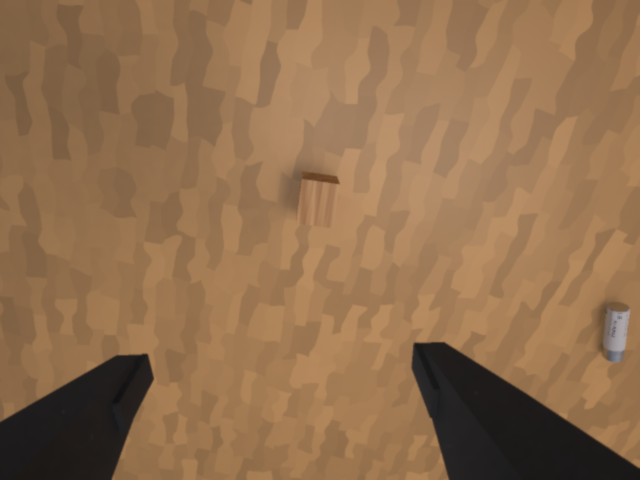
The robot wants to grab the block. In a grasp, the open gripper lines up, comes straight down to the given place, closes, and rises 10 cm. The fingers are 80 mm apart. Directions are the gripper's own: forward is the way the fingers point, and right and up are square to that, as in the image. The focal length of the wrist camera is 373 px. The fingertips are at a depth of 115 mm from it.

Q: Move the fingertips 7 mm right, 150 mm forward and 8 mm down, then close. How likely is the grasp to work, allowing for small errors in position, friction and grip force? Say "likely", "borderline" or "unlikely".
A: borderline

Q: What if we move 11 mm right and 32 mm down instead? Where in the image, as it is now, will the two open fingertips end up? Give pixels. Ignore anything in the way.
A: (201, 439) and (436, 428)
